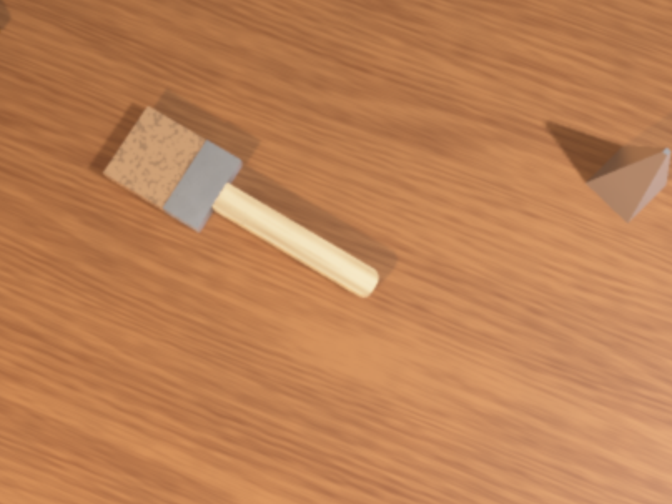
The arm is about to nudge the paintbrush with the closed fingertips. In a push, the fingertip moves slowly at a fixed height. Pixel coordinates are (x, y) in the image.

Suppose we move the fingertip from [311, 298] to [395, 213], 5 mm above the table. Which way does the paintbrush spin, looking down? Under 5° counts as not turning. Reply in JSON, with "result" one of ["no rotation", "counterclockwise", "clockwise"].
{"result": "counterclockwise"}
